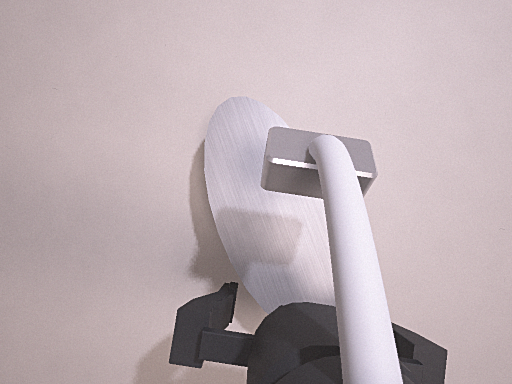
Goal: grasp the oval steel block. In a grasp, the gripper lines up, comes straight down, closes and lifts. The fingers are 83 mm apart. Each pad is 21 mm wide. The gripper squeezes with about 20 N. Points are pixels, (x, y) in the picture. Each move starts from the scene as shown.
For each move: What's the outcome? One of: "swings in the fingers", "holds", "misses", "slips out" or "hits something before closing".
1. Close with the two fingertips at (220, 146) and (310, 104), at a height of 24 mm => hits something before closing
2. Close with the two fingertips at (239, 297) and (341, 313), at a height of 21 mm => slips out
